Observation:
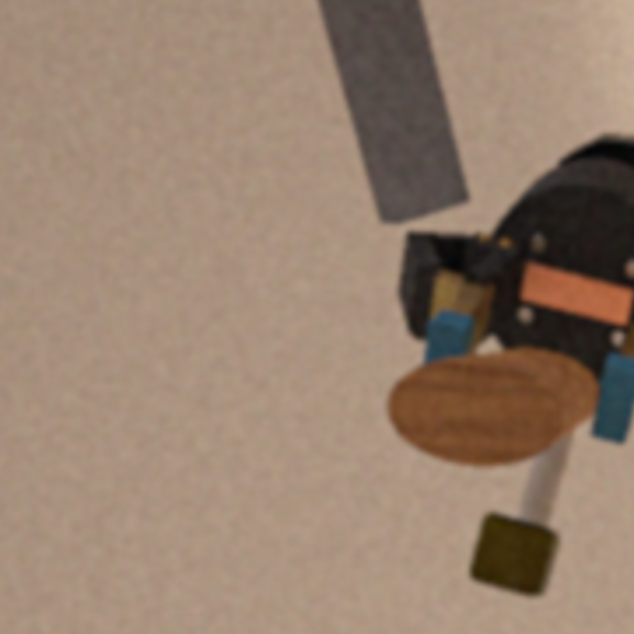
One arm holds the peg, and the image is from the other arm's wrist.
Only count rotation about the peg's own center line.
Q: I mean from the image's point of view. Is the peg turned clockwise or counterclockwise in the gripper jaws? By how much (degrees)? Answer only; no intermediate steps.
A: 9 deg counterclockwise
